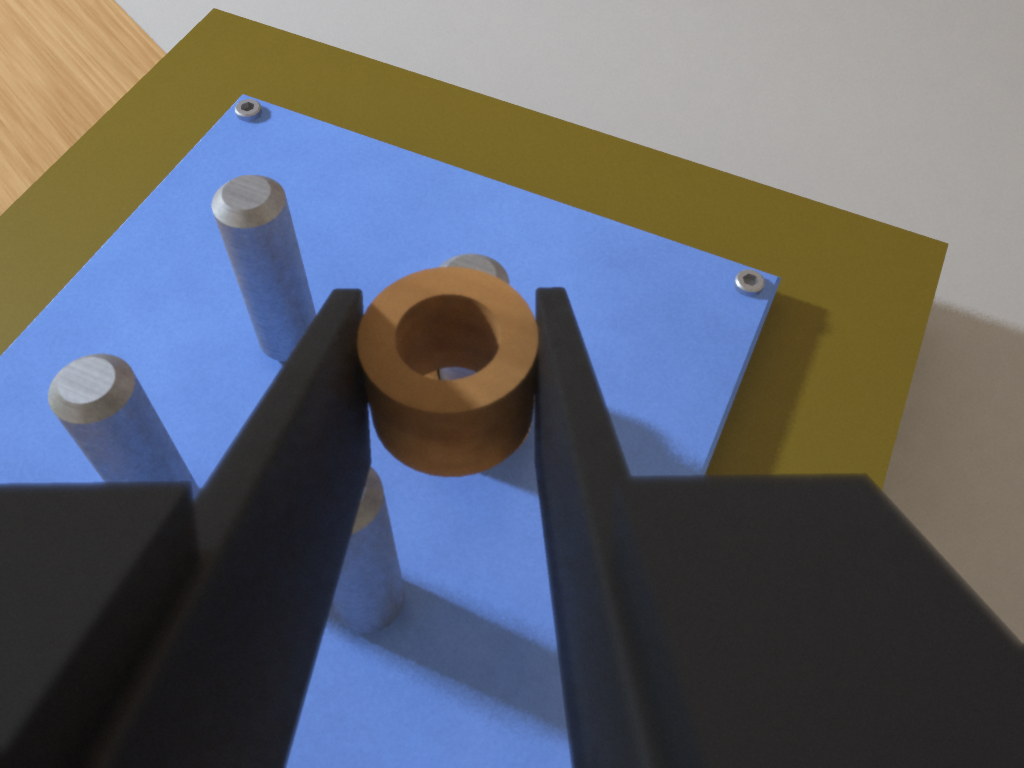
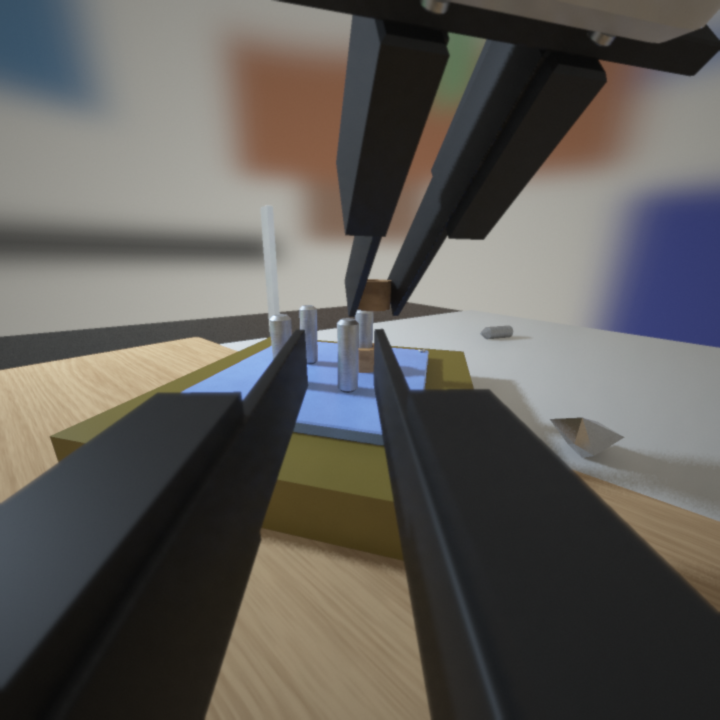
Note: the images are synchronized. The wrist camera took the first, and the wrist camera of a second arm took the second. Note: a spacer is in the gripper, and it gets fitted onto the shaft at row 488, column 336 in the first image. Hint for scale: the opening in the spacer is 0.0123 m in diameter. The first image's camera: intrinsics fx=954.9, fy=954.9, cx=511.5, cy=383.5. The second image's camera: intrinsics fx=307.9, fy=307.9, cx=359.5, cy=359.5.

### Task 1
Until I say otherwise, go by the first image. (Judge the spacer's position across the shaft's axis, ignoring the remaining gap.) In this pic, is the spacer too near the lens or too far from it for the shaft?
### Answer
Too far
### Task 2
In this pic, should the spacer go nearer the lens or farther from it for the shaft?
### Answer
Nearer
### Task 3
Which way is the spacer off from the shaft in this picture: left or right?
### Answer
right
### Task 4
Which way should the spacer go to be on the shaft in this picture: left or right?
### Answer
left
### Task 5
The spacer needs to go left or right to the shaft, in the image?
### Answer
Left
